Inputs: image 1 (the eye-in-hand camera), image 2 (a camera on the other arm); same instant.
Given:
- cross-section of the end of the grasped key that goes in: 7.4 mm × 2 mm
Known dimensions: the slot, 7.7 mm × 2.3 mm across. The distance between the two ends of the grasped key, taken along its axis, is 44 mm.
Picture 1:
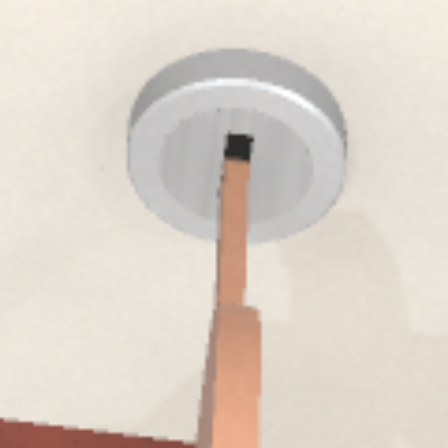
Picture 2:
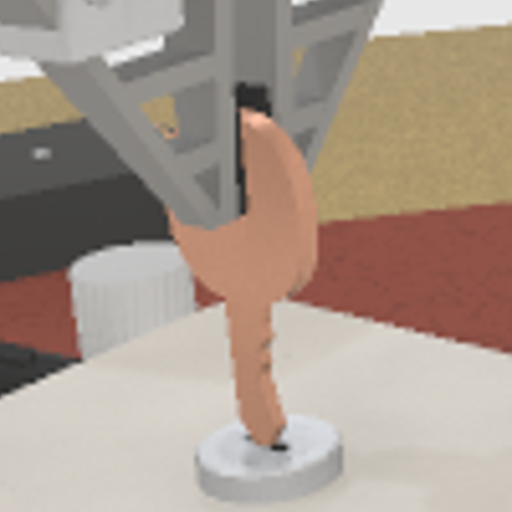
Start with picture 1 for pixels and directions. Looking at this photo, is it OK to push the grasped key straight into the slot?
Yes. It's lined up and straight, so push it straight in.
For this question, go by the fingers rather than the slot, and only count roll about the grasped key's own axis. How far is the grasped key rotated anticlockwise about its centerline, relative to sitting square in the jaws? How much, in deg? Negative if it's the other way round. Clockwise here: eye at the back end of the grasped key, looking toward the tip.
-4
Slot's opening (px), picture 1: (235, 167)
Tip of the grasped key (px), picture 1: (234, 168)
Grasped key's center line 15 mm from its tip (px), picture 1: (228, 309)
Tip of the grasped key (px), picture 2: (266, 442)
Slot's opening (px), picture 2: (267, 443)
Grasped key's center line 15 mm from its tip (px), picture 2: (253, 333)
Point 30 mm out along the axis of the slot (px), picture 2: (241, 221)
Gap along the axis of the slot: 0.2 mm
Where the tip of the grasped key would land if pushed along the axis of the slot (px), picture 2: (266, 443)
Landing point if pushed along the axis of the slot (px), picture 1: (234, 167)
